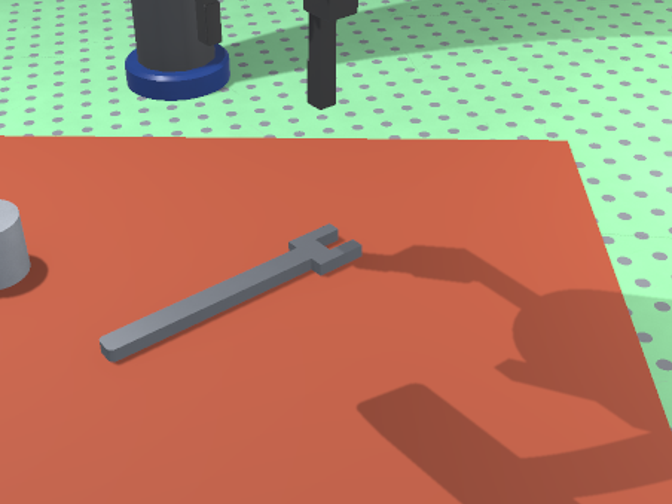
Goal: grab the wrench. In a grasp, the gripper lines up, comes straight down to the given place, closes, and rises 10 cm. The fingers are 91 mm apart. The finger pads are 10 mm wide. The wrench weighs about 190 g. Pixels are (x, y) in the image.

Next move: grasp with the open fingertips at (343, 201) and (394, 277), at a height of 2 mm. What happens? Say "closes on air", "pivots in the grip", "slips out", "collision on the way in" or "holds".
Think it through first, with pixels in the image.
Way in: clear.
Between the pads: nothing. They close 5 mm to the side of it.
Answer: closes on air
